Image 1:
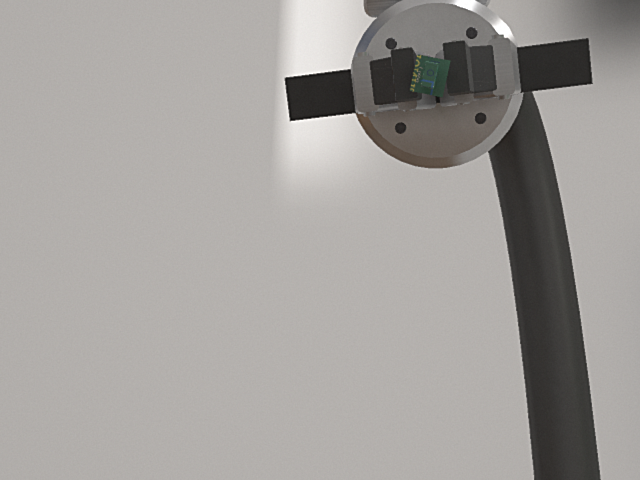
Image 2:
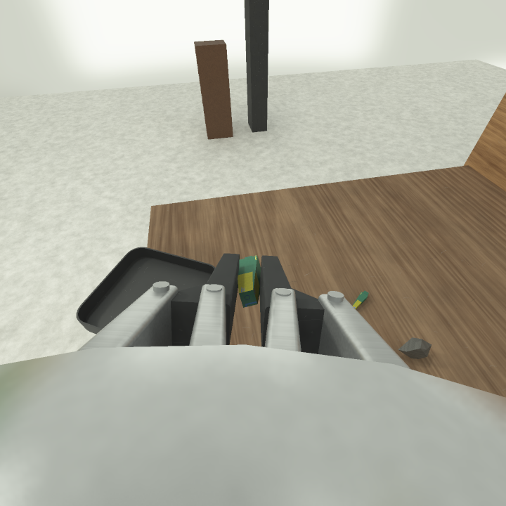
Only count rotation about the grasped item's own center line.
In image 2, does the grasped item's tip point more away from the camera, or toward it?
Away
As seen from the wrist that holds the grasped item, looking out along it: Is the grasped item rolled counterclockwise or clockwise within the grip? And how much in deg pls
Counterclockwise, 18.4 deg
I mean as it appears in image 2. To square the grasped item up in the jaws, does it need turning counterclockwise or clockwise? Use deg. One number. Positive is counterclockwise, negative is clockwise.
-18.4
